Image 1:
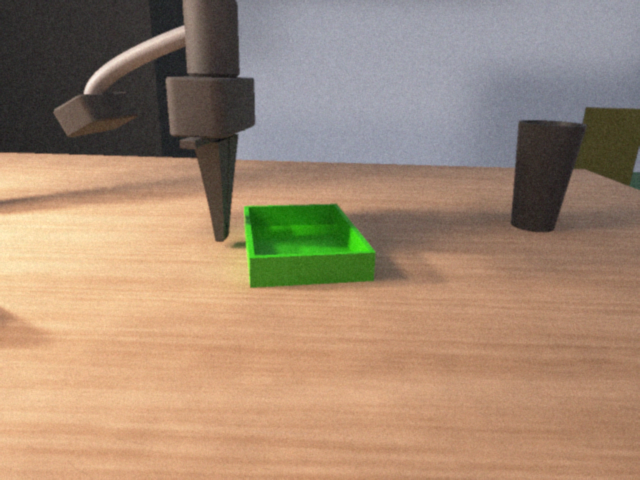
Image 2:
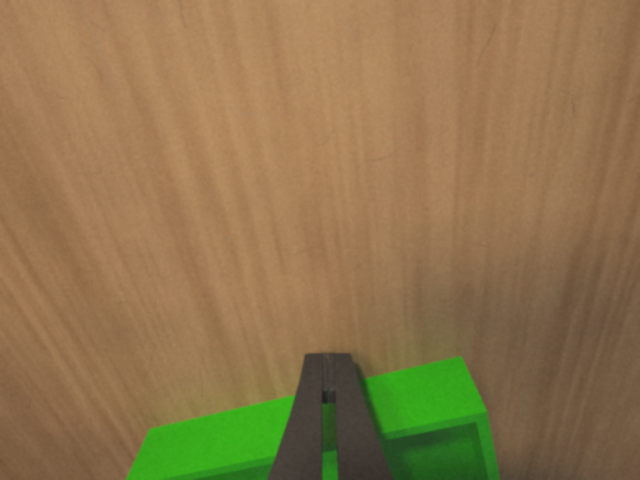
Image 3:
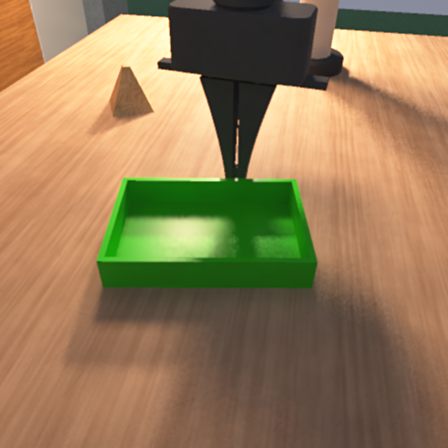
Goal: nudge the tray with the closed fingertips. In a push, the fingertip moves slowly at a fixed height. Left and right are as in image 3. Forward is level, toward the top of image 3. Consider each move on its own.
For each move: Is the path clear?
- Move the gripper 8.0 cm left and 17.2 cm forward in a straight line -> Yes
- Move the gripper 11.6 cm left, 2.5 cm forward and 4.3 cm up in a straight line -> Yes
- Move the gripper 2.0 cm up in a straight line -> Yes
